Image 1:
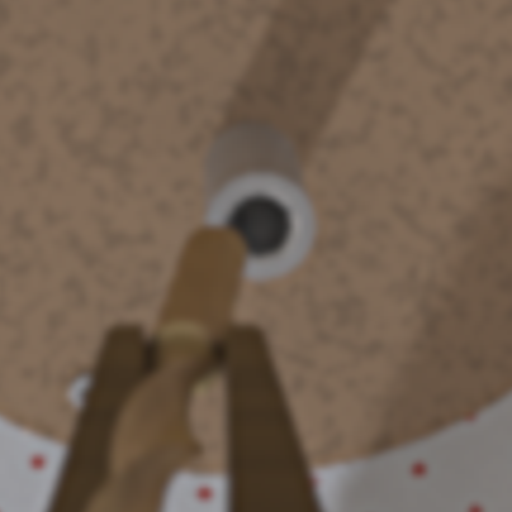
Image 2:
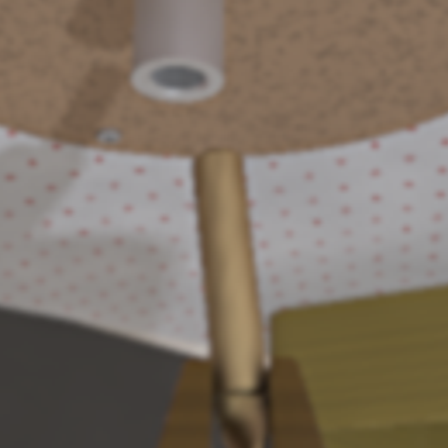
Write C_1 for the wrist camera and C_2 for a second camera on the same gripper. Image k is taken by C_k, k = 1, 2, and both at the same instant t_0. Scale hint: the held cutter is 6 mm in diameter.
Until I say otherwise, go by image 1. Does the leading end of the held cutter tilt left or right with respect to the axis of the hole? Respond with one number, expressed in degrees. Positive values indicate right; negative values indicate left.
+6
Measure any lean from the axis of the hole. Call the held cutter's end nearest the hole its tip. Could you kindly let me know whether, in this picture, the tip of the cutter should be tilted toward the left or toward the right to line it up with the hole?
The tip should be tilted toward the left.
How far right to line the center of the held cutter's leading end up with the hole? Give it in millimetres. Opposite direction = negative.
+4.5
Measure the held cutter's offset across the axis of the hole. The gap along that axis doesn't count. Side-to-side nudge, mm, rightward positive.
4.5 mm
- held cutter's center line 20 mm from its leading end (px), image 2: (235, 330)
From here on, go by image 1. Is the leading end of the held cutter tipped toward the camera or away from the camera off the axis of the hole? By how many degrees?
1 degree away
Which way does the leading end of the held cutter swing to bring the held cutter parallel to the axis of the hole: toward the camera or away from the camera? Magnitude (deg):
1 degree toward
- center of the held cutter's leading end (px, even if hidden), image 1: (215, 253)
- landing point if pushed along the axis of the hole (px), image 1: (213, 224)
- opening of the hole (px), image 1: (260, 227)
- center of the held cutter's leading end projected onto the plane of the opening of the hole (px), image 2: (217, 82)
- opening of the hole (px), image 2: (177, 80)
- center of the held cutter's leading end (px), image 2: (216, 156)
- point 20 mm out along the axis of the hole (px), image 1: (271, 296)
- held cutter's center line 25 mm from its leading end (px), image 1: (186, 351)
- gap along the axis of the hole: 9.4 mm
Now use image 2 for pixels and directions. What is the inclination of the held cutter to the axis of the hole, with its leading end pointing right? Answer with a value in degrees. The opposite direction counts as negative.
-6
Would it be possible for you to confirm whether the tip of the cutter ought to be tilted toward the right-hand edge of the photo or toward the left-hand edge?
It ought to be tilted toward the right-hand edge.
